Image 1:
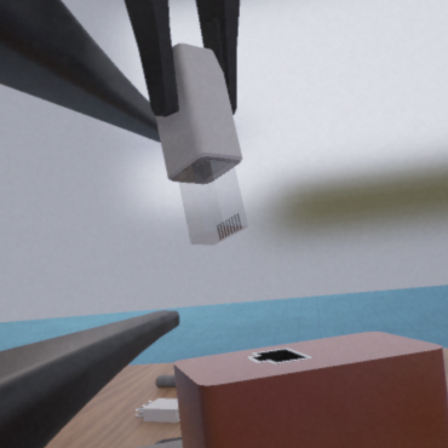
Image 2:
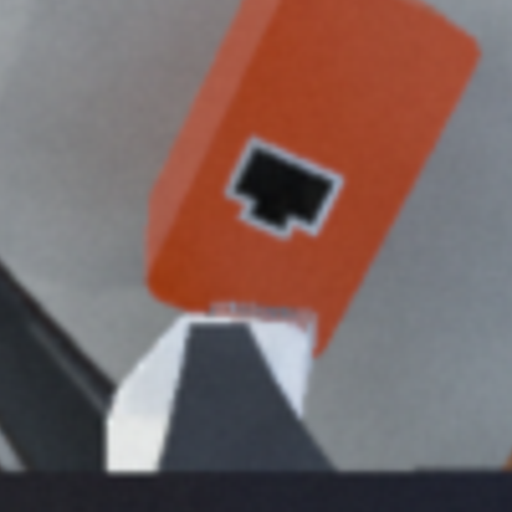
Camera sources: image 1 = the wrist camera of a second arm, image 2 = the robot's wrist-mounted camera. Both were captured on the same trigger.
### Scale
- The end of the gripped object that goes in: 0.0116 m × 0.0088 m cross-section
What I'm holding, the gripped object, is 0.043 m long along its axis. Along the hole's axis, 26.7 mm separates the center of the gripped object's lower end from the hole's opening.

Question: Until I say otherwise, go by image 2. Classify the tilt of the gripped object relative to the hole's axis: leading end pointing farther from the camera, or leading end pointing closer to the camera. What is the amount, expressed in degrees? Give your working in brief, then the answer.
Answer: Leading end at (264, 332)
10 mm back along its center line: (248, 359)
If it were straight, that would be at (272, 369)
The difference has a component of 13.8 px closer to the camera
At about 8.36 px/mm, that's 13.8 / 8.36 = 1.7 mm
Its back end leans asin(1.7 / 10) = 10° that way, so its leading end points farther from the camera
Final answer: Farther, 10°
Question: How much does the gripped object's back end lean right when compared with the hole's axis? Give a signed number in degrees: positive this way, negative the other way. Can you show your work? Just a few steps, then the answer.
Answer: Leading end at (264, 332)
10 mm back along its center line: (248, 359)
If it were straight, that would be at (272, 369)
The difference has a component of 20.6 px left
At about 9.2 px/mm, that's 20.6 / 9.2 = 2.2 mm
Its back end leans asin(2.2 / 10) = 13° that way, so its leading end points right
Final answer: -13
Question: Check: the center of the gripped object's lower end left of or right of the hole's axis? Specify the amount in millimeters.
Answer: Left, 6.9 mm
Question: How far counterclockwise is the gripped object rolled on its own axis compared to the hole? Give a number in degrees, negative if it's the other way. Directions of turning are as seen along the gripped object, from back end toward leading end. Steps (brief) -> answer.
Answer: Across its leading end, its midline runs from (216, 328) to (314, 337)
Matched to the hole, that would run from (220, 309) to (309, 356)
So it's rolled about 24° counterclockwise
Final answer: +24
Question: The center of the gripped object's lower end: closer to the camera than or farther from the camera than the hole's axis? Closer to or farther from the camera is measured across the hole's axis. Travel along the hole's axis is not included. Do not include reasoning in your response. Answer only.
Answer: Farther
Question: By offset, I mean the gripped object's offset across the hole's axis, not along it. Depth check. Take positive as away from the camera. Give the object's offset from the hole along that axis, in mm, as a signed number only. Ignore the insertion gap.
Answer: +8.1
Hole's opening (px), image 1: (280, 355)
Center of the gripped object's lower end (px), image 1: (219, 236)
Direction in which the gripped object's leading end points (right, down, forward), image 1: [0.18, 0.95, -0.27]
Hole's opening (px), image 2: (284, 186)
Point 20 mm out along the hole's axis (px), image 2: (300, 235)
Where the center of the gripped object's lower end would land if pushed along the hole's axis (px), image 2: (249, 254)
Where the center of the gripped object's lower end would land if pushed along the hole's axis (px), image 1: (233, 362)
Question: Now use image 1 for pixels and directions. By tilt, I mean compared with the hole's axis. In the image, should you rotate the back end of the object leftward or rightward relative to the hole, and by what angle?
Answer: Rightward, 6°
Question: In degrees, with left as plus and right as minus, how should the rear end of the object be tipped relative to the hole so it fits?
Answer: -6°
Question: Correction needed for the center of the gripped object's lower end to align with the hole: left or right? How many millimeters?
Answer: Right, 10.1 mm
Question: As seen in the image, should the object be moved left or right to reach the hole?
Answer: Right
